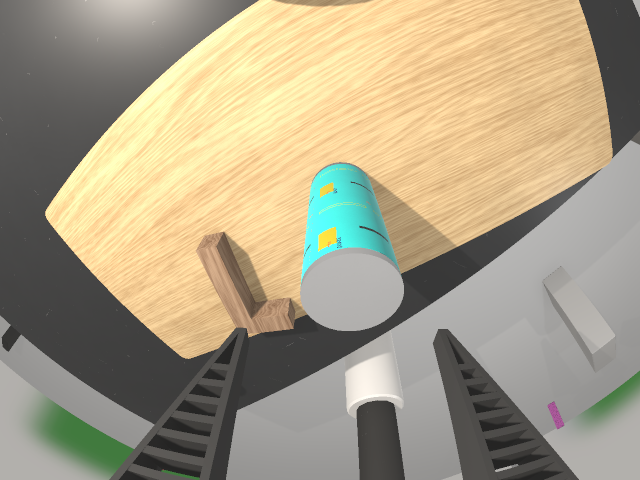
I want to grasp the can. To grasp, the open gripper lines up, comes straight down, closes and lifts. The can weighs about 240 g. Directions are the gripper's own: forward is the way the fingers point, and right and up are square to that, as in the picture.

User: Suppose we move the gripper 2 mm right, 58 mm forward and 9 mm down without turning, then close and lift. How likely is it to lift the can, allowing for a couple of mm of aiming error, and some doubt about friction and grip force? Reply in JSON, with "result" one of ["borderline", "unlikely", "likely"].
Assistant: {"result": "likely"}

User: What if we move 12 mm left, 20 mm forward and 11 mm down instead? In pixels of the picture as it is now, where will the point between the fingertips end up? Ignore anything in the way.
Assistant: (315, 321)

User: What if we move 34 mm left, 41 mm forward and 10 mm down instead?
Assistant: (274, 289)

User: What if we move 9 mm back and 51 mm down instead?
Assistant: (337, 414)

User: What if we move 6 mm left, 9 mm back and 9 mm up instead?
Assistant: (330, 340)

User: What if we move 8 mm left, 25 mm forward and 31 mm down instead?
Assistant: (322, 341)

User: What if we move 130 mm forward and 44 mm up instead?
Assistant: (337, 143)

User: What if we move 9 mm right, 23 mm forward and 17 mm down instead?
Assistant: (357, 326)

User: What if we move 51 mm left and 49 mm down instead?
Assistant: (240, 393)
